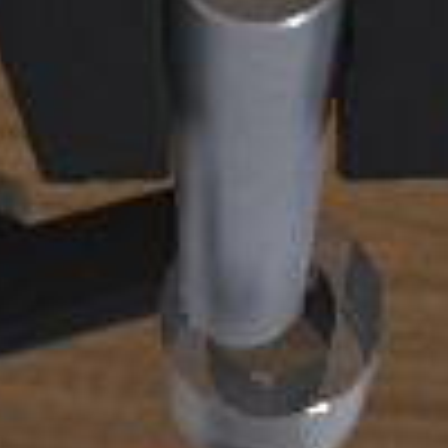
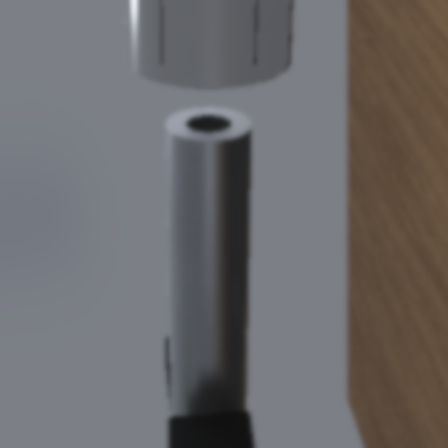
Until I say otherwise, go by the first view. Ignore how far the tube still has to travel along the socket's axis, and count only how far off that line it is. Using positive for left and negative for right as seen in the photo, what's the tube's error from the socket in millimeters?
+3.1 mm

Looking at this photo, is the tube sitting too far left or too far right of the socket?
It's sitting too far left.

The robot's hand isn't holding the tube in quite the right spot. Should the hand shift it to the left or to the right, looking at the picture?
It should shift it to the right.
